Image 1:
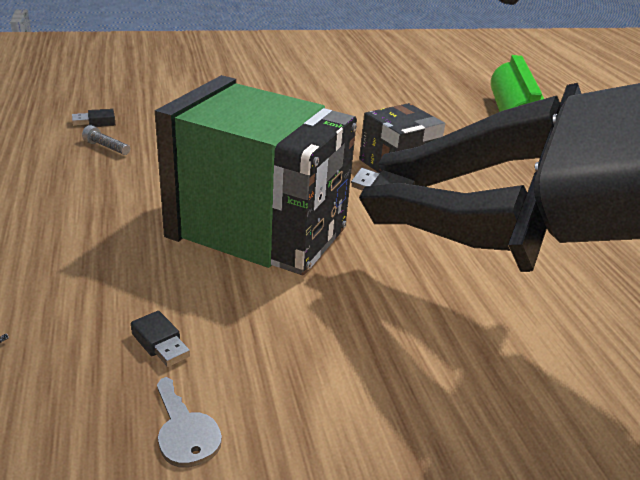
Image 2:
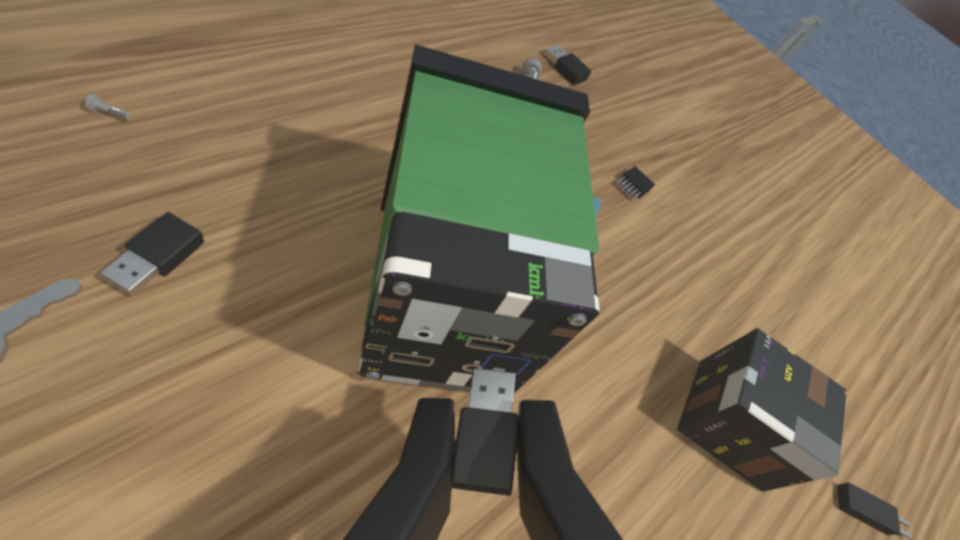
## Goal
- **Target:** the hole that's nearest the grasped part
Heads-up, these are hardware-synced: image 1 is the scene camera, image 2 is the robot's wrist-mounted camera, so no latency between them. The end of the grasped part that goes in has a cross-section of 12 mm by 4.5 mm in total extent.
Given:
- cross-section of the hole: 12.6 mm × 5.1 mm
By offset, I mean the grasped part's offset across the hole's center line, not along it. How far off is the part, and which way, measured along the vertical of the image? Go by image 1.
5 mm toward the top
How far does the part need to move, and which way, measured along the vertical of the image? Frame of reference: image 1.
5 mm toward the bottom
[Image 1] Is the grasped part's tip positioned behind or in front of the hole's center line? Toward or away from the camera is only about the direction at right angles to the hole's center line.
in front
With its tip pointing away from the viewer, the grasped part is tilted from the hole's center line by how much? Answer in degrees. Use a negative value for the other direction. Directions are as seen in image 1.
+5
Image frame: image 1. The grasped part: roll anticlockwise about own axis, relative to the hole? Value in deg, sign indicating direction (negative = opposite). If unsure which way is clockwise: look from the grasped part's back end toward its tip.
+17
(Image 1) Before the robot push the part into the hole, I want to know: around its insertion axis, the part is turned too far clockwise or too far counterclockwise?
Too far counterclockwise
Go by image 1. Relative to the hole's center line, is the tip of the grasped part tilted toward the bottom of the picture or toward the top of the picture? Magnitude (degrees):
3° up
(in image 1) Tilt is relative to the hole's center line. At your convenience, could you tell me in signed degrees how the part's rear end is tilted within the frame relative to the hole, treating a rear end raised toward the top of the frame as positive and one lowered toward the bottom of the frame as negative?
-3°
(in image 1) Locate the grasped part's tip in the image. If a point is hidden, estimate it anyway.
[356, 177]
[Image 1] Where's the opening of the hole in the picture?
[336, 180]
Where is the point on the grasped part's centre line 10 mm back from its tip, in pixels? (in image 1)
[372, 182]
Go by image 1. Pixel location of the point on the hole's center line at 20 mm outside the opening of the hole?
[369, 190]
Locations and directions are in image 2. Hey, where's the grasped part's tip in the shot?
[494, 373]
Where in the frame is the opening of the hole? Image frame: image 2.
[489, 345]
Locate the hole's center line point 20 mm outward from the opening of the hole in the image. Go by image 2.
[488, 408]
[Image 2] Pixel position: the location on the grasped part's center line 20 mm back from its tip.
[486, 444]
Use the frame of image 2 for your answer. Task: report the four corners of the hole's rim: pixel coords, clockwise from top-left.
[472, 338], [511, 344], [506, 351], [468, 345]
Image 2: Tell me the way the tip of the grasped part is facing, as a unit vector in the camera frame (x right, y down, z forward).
[0.12, -0.81, 0.58]
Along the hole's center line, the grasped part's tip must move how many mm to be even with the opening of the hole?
11 mm
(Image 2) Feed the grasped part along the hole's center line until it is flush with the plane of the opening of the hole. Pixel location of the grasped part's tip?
[495, 337]
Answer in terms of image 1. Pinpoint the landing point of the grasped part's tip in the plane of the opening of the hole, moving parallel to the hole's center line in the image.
[337, 171]
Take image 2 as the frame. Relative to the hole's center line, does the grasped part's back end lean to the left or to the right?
left
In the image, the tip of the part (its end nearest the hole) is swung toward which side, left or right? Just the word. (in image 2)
right
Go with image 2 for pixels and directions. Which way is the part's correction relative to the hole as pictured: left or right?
Left
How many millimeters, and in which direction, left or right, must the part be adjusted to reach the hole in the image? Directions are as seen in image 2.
2 mm, left
